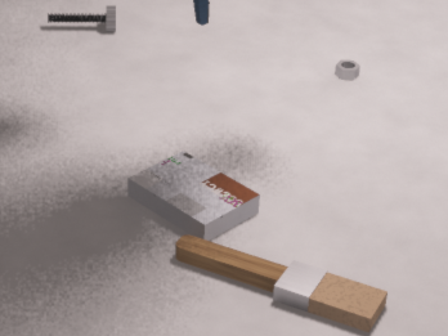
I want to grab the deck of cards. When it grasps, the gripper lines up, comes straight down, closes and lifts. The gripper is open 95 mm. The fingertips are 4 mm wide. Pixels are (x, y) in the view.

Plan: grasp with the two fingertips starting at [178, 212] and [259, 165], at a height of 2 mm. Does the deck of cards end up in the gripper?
No.
